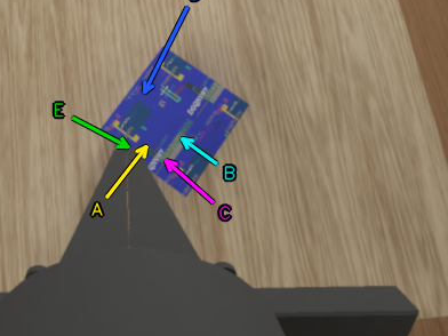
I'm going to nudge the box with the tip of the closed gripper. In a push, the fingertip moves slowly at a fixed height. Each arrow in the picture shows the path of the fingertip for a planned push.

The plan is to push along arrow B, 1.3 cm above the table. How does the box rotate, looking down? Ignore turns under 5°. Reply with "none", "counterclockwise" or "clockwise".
none
